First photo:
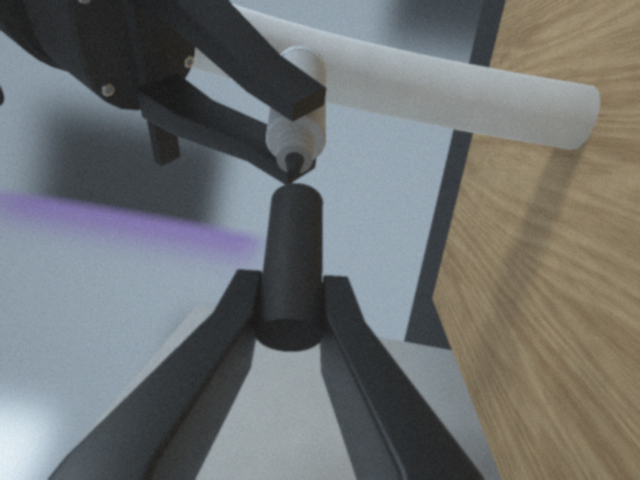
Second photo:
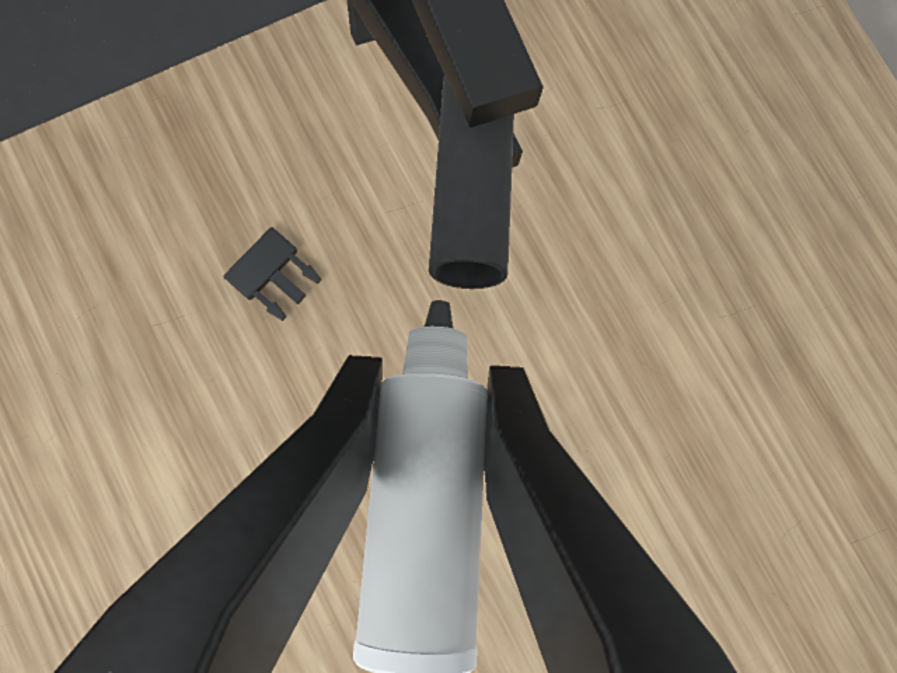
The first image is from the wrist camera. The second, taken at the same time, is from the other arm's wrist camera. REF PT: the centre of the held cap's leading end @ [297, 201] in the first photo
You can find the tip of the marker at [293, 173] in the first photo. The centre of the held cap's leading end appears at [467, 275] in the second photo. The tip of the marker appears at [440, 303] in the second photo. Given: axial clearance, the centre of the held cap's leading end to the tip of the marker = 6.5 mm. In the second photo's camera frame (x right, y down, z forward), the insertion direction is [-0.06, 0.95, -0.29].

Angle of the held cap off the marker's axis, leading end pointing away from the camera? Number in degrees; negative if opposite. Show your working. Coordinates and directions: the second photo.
Leading end at [467, 275]
30 mm back along its center line: [476, 135]
If it were straight, that would be at [476, 135]
The difference has a component of 0.3 px towards the camera
At about 3.02 px/mm, that's 0.3 / 3.02 = 0.1 mm
Its rear end leans asin(0.1 / 30) = 0° that way
Answer: 0
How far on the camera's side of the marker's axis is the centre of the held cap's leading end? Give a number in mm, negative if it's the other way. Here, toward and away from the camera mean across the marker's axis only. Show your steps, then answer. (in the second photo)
The second photo: leading end at [467, 275], marker at [440, 303]
The first photo: leading end at [297, 201], marker at [293, 173]
Let g be the gap along the axis, d the offset away from the second photo's camera, and s the offset to the right in the second photo
s ≈ 4.7 mm
In the second photo it looks 5.6 mm out along the axis: 0.94 g - 0.34 d + 0.01 s = 5.6
In the first photo it looks 1.5 mm across the axis (right is positive): 1.0 d - 0.04 s = 1.5
Solving: g = 6.5 mm, d = 1.7 mm
Answer: -1.7
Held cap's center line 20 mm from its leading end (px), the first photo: [293, 257]
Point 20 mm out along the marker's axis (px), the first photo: [290, 224]
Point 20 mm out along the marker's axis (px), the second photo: [447, 203]
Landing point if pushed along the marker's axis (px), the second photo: [465, 308]
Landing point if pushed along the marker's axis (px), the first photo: [298, 186]
